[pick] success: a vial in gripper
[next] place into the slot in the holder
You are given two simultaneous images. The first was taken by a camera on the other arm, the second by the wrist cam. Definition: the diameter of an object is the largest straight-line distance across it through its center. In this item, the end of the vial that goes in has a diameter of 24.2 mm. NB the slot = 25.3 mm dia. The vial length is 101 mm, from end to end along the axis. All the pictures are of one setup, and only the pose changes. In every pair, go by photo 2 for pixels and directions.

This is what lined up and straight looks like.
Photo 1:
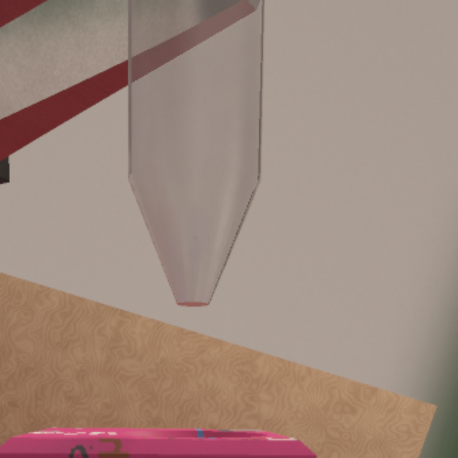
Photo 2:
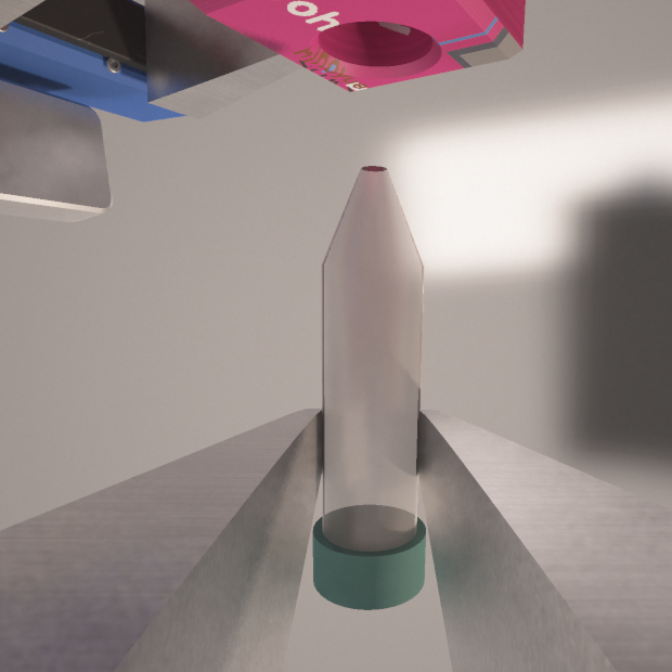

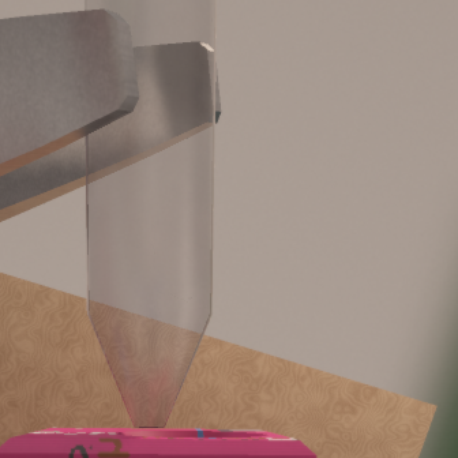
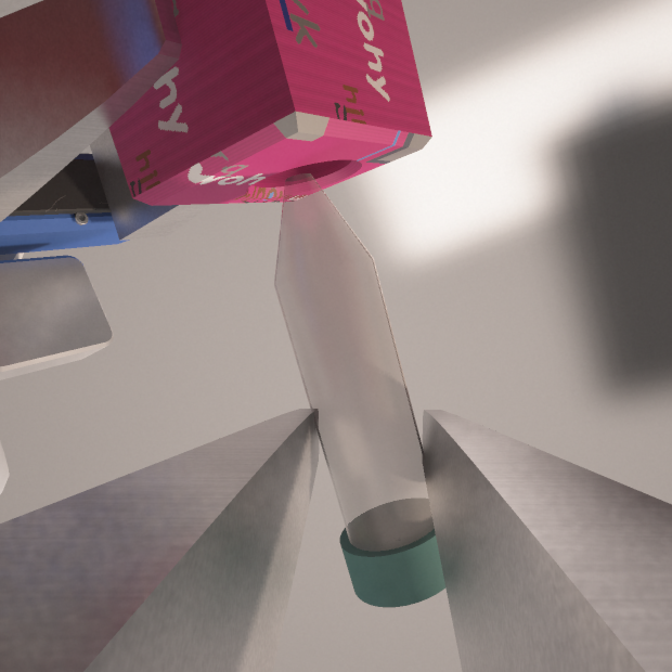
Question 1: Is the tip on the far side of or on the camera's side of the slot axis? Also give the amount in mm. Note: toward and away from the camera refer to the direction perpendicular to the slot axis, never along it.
Camera's side, 9.3 mm

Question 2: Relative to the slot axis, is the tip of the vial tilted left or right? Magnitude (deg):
0°

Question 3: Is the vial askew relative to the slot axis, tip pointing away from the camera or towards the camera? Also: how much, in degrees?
0°

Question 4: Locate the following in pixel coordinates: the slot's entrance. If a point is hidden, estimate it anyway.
[304, 180]

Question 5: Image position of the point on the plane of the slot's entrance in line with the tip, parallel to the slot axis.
[296, 173]

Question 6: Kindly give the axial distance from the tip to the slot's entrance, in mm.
1.0 mm

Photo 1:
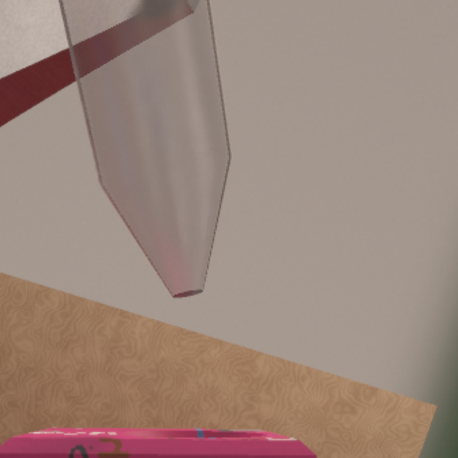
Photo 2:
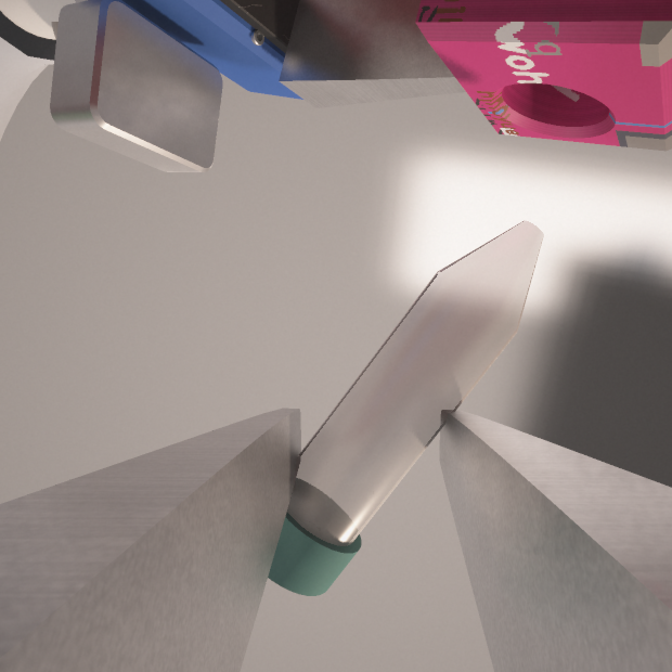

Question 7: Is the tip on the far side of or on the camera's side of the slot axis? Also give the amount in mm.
Camera's side, 2.1 mm

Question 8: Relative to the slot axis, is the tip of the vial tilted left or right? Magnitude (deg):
Right, 21°

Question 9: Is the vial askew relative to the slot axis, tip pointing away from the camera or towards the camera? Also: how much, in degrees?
Away, 6°

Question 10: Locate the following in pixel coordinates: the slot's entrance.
[551, 113]

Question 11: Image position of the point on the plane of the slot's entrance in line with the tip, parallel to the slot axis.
[569, 113]

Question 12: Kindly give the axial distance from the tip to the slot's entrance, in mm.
26.8 mm
